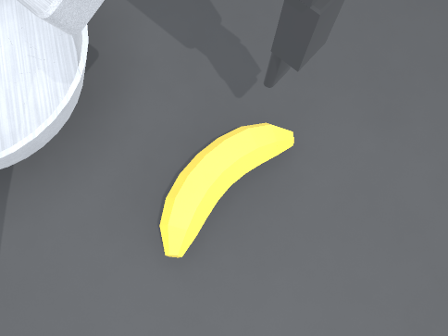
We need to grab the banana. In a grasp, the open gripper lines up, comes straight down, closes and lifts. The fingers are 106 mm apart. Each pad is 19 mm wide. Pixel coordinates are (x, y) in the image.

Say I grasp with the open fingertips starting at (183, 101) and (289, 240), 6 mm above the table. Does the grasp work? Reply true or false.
true
